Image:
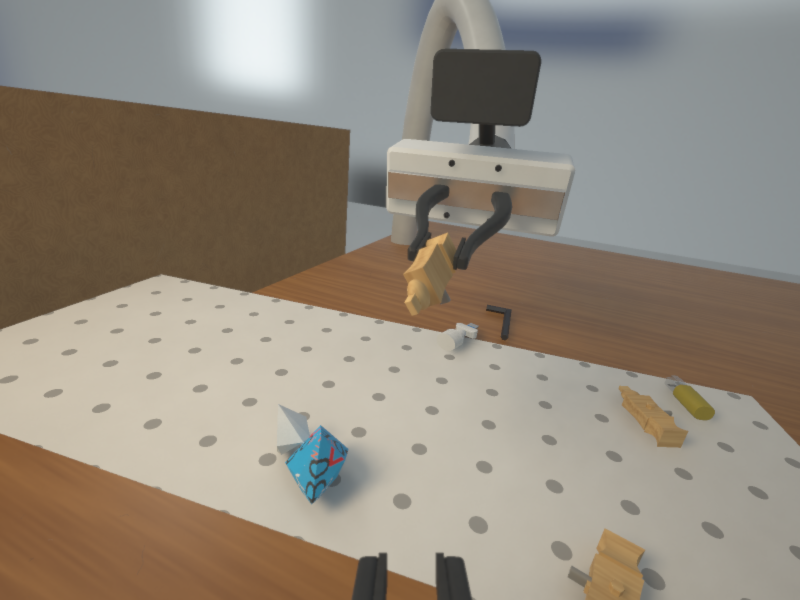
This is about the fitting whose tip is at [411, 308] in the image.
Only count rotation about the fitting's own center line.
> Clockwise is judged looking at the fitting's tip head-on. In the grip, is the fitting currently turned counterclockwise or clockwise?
counterclockwise
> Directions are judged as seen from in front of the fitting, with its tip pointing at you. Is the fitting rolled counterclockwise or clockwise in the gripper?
counterclockwise
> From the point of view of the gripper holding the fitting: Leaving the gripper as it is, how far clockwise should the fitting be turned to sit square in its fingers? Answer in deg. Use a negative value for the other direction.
-31
